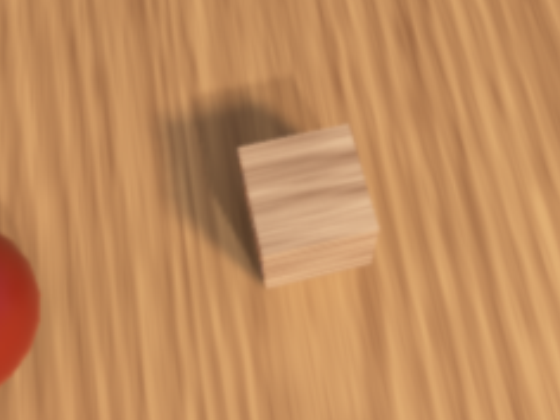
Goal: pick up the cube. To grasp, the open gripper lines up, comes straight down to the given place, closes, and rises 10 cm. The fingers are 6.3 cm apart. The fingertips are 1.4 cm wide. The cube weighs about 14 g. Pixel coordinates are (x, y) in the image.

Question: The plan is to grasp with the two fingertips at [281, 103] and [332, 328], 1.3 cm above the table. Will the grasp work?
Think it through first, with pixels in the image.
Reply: Way in: clear.
The fingers overlap it by 1.6 cm from their tips.
Width at the pads: 2.8 cm
Once gripped, the pads press on it head-on.
Weight: about 14 g
Center of mass: [306, 207], 0.0 cm horizontally from the middle of where it's gripped
The pads can hold that.
Answer: Yes.
